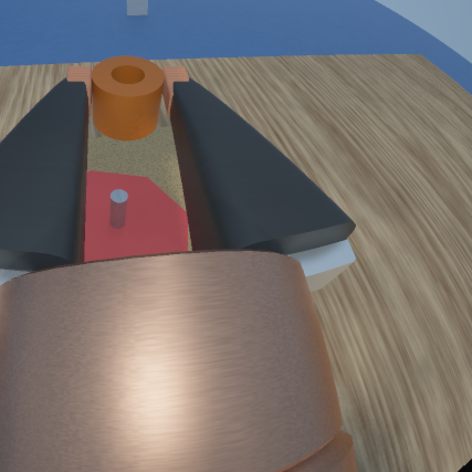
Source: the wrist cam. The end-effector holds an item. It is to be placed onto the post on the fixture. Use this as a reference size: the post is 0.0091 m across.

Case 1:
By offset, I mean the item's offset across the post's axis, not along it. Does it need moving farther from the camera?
Yes.
